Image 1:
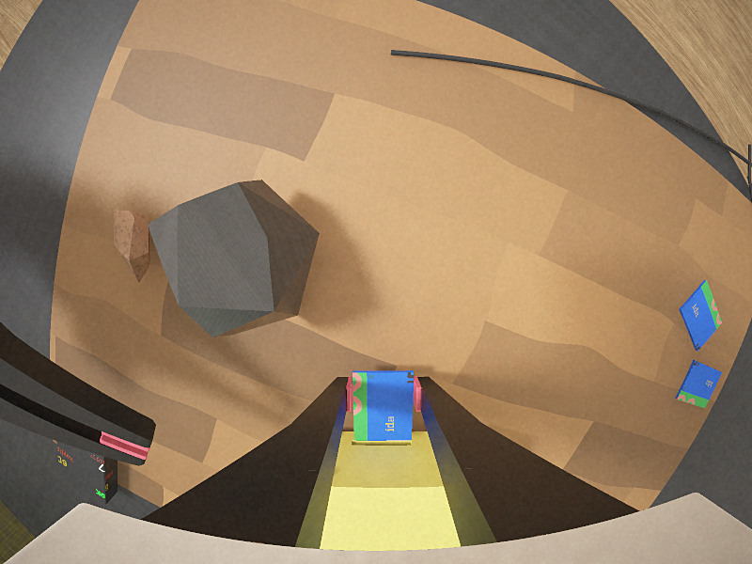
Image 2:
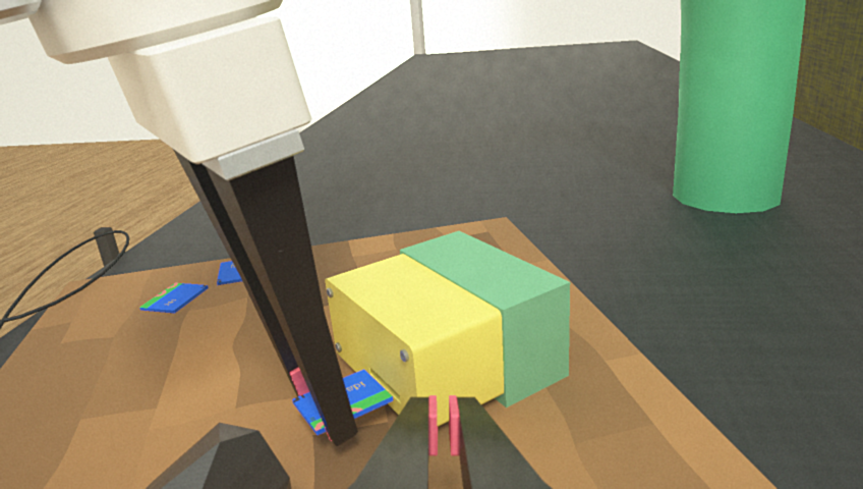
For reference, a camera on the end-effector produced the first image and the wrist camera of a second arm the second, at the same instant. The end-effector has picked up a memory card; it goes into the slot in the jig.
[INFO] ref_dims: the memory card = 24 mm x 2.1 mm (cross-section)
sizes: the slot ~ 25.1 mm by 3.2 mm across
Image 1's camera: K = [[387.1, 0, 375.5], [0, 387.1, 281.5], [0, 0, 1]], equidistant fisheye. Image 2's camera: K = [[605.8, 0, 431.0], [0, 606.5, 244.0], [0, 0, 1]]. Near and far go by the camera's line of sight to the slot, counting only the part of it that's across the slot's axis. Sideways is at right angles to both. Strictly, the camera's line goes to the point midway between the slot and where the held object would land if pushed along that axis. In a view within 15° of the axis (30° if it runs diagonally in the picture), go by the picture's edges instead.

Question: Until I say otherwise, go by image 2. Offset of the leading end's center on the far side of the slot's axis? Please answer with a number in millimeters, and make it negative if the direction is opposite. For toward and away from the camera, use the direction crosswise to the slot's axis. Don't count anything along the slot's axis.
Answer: 0.0

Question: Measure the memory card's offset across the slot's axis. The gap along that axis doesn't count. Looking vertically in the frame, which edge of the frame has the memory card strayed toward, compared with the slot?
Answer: The top edge

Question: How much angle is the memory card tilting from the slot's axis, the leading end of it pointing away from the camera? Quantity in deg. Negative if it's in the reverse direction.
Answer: 0

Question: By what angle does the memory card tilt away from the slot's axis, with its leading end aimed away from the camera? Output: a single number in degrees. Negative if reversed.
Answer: 0

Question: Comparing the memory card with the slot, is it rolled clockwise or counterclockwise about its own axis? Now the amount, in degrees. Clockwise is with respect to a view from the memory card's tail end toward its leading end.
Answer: 1 degree counterclockwise

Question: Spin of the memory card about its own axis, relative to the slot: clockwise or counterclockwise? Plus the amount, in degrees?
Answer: 1 degree counterclockwise
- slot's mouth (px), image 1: (381, 442)
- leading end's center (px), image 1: (382, 439)
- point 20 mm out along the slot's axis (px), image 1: (381, 402)
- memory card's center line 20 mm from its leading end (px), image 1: (383, 398)
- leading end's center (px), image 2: (378, 384)
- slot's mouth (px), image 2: (384, 384)
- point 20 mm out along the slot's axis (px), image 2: (339, 403)
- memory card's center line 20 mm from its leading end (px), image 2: (333, 403)
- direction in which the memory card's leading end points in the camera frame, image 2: [0.83, -0.27, 0.48]
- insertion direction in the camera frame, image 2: [0.83, -0.27, 0.48]
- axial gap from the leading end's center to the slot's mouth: 2.3 mm
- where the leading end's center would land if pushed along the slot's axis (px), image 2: (383, 382)
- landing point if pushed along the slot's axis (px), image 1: (382, 443)
